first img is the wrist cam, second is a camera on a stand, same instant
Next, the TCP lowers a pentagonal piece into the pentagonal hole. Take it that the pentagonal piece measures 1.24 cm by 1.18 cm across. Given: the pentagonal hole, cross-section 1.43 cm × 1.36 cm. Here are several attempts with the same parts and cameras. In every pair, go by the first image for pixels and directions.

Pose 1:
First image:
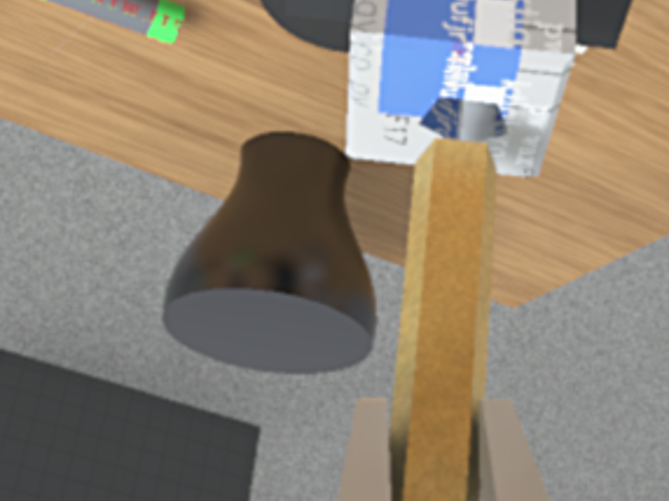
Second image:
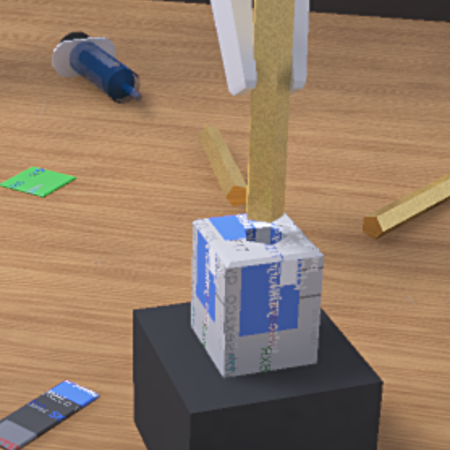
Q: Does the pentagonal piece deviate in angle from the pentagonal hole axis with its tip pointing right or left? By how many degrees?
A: 0 deg
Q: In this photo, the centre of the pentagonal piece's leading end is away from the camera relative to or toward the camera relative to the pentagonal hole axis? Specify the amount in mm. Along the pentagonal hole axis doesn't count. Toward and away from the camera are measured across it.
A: 0 mm
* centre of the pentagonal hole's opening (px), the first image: (464, 120)
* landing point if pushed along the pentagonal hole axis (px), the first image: (460, 119)
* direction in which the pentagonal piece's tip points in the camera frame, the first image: [0.11, -0.82, 0.57]
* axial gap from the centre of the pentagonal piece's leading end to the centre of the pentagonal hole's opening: 7 mm

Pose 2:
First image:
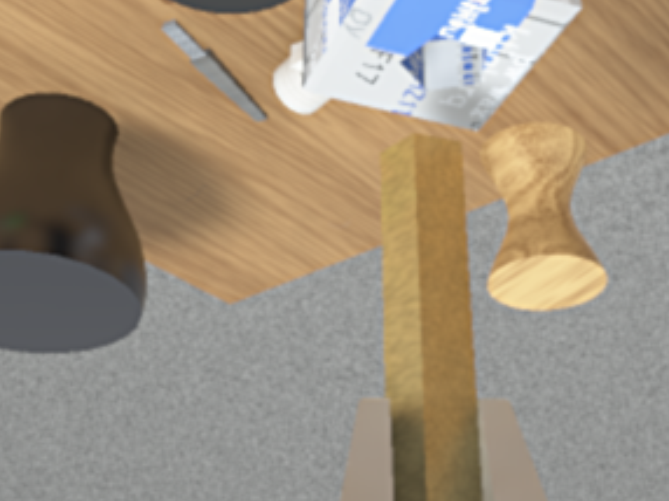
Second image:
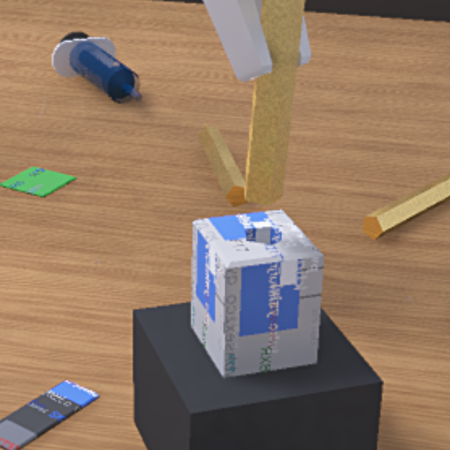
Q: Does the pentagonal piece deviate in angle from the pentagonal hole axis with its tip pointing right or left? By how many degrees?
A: 0 deg
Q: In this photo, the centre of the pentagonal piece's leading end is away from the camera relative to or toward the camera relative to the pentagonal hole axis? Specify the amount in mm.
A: away, 2 mm
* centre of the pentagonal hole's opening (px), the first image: (446, 64)
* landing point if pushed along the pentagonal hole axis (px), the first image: (420, 71)
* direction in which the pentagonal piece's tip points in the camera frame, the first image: [0.00, -0.83, 0.55]
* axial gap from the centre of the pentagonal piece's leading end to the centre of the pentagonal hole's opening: 15 mm

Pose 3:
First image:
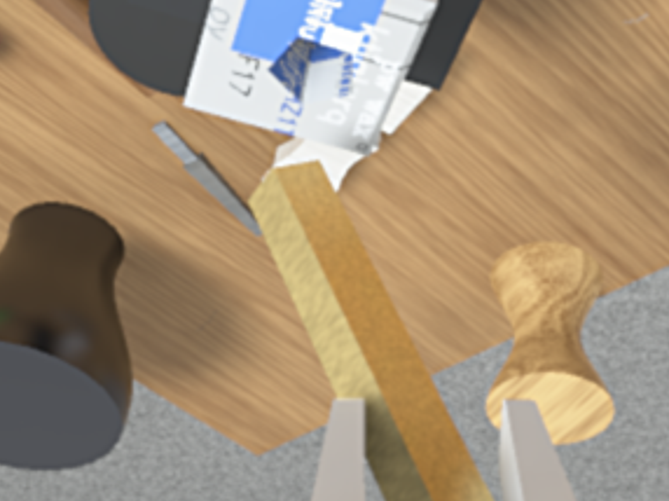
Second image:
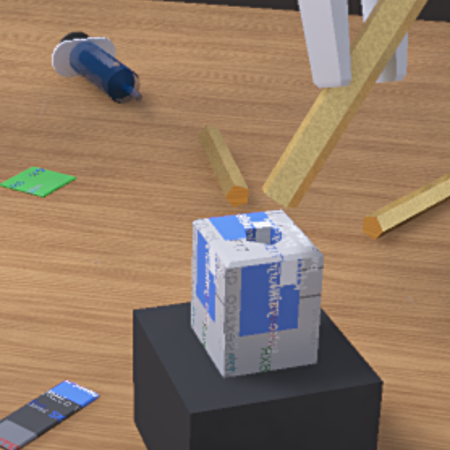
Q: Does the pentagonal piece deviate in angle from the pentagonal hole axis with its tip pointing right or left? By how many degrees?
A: left, 30 deg
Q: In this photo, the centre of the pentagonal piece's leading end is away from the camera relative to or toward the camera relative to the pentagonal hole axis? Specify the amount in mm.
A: away, 9 mm
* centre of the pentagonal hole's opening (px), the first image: (314, 71)
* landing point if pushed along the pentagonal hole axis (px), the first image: (302, 110)
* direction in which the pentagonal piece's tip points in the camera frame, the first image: [-0.40, -0.71, 0.57]
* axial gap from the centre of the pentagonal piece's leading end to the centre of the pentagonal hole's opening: 16 mm

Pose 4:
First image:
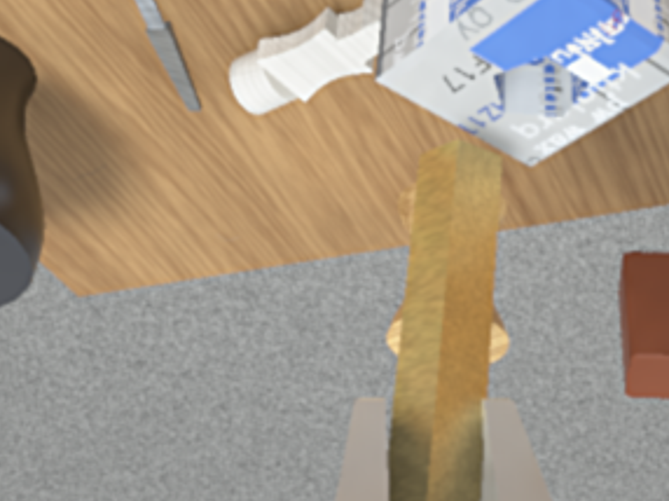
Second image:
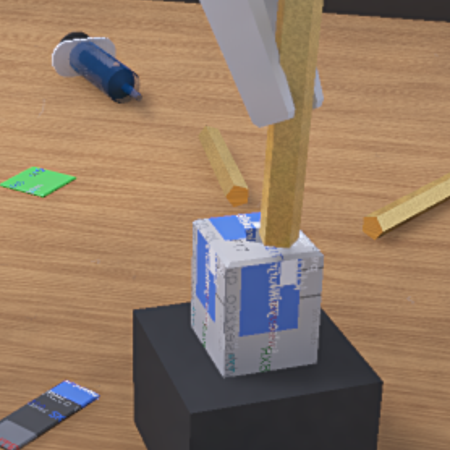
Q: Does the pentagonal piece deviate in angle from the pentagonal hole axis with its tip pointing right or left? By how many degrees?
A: right, 3 deg
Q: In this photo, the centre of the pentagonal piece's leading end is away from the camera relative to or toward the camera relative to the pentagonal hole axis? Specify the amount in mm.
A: away, 10 mm
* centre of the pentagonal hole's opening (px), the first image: (539, 89)
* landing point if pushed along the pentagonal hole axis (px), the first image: (462, 131)
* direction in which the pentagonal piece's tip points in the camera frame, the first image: [0.13, -0.80, 0.59]
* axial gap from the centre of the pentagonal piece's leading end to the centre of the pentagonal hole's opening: 6 mm

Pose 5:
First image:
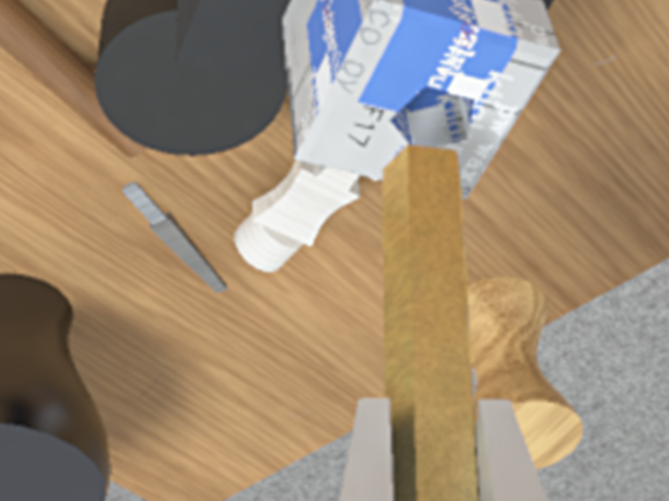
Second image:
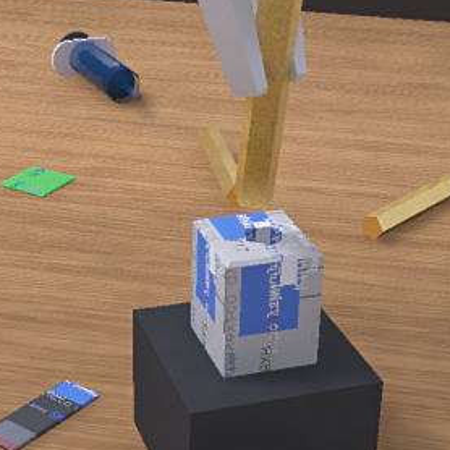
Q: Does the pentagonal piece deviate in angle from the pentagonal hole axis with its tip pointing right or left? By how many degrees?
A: right, 8 deg
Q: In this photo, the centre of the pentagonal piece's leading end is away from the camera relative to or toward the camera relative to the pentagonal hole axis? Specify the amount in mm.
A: toward, 3 mm
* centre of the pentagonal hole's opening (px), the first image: (434, 119)
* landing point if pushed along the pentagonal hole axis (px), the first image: (413, 110)
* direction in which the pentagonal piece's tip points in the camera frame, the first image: [0.01, -0.78, 0.63]
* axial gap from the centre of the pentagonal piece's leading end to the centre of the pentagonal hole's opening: 13 mm
